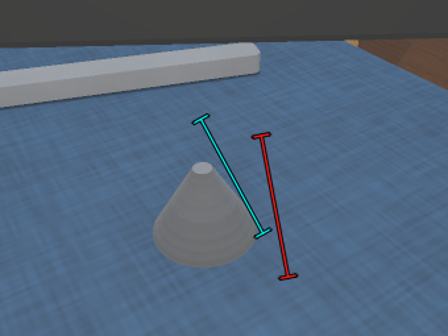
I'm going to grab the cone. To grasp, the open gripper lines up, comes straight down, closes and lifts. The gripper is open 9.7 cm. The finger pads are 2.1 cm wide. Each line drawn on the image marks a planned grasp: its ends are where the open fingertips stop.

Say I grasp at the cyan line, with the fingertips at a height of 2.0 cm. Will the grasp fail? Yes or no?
Yes
